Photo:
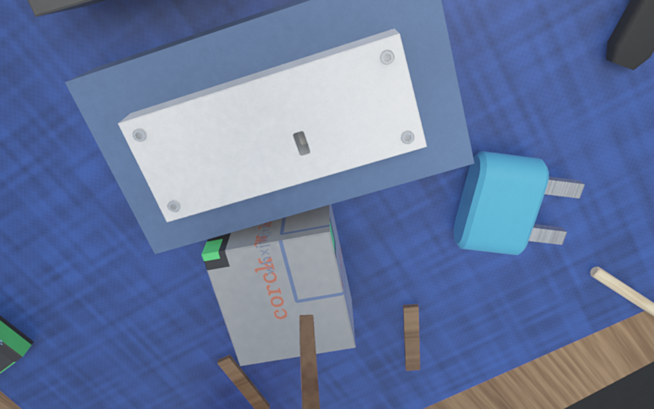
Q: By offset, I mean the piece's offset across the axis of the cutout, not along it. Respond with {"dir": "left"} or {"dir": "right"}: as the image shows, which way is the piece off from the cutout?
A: {"dir": "right"}

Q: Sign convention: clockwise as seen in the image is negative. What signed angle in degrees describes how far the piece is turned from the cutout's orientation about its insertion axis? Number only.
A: -18

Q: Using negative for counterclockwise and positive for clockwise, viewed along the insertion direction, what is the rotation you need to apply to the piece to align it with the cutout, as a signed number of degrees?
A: -18°

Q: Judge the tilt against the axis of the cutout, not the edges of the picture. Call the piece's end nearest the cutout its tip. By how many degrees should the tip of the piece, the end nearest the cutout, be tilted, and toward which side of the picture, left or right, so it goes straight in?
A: 4° to the right

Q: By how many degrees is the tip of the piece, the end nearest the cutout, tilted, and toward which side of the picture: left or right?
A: 4° to the left

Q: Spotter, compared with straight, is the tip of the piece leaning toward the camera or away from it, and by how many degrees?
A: Toward the camera, 7°

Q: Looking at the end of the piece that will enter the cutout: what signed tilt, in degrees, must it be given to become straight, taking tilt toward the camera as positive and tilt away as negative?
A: -7°

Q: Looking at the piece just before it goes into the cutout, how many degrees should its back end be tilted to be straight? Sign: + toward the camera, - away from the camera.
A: +7°

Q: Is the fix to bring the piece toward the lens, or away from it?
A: Toward the lens, 10.7 mm.

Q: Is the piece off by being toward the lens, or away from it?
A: Away from the lens, 10.7 mm.
